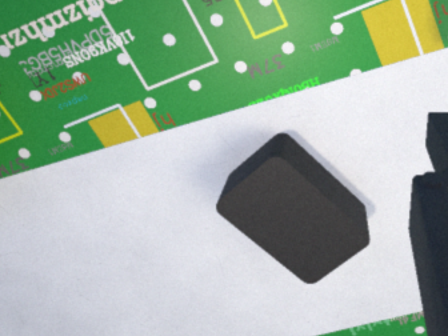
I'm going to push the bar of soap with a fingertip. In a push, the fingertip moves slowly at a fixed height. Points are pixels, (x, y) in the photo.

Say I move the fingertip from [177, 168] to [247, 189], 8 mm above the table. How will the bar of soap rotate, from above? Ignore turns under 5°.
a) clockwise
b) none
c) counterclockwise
b
